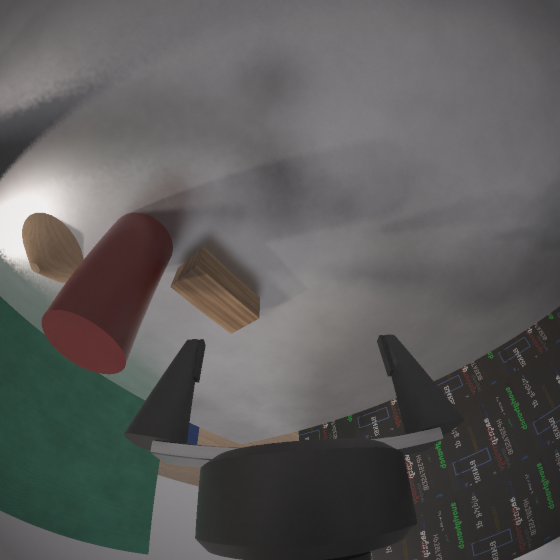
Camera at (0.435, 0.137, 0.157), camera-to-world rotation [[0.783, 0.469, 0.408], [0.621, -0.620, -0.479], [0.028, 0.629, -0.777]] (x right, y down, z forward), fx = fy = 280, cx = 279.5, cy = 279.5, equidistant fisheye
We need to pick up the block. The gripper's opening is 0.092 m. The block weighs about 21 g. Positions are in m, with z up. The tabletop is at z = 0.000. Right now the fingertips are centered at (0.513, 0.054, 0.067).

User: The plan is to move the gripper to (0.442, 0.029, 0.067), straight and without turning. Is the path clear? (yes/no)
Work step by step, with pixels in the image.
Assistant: Path of the gripper's tip: (293, 341) to (148, 309)
Height above the table: 0.067 m to 0.067 m
After 0.019 m, a finger hits the cylinder at (125, 363).
Answer: no

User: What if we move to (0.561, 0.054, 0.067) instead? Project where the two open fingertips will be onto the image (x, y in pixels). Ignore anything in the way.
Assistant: (277, 372) and (418, 362)

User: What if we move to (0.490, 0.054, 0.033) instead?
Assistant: (181, 280) and (338, 278)

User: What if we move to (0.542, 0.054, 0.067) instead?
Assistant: (251, 362) and (404, 354)

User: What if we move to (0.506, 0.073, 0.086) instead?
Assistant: (206, 349) and (412, 341)
